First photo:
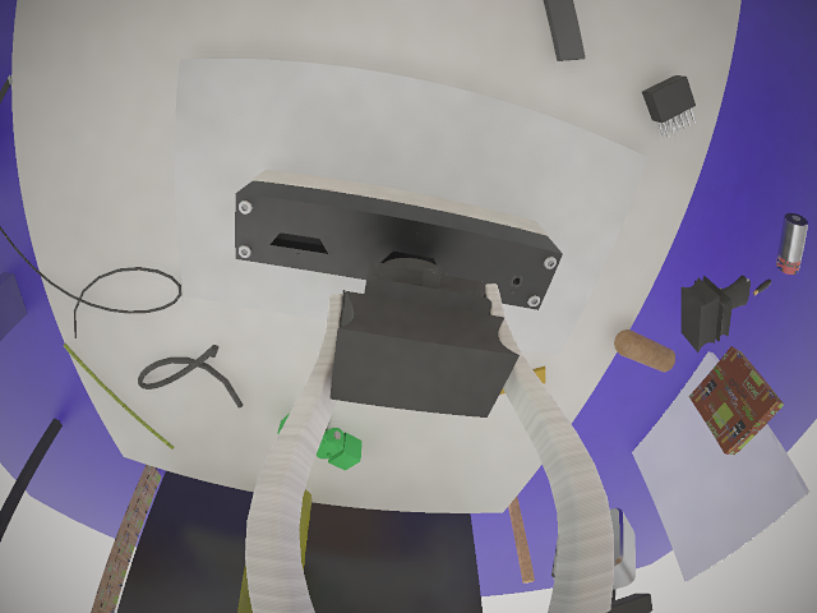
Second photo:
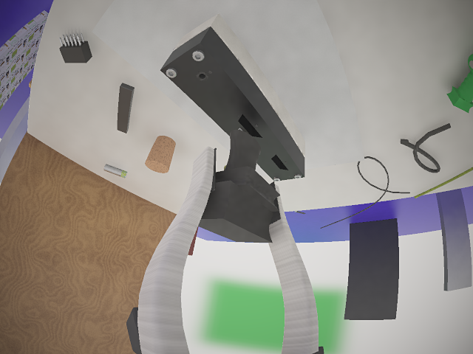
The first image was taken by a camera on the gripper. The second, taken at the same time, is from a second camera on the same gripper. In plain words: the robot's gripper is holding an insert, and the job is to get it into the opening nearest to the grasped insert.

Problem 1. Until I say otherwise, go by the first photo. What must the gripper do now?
It's lined up and straight, so push it straight in.
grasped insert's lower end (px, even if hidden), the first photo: (413, 267)
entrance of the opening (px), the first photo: (411, 261)
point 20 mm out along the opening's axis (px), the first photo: (413, 283)
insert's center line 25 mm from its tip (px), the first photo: (415, 297)
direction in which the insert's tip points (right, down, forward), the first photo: [-0.02, -0.55, 0.83]
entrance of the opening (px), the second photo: (249, 127)
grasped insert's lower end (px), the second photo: (247, 134)
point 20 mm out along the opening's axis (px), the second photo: (245, 150)
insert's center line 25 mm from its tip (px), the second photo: (242, 164)
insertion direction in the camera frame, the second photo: [0.16, -0.88, 0.44]
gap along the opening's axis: 6 mm
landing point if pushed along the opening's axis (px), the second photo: (248, 127)
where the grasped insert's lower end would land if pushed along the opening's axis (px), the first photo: (412, 261)
